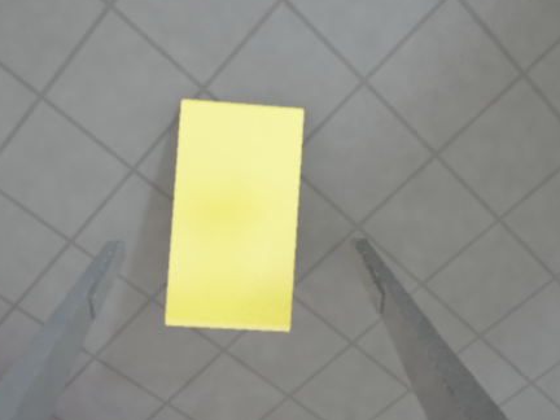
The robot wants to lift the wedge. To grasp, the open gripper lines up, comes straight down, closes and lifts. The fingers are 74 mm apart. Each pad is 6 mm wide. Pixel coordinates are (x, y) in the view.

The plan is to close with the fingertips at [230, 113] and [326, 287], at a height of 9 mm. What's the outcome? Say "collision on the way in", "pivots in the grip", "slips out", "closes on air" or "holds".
slips out
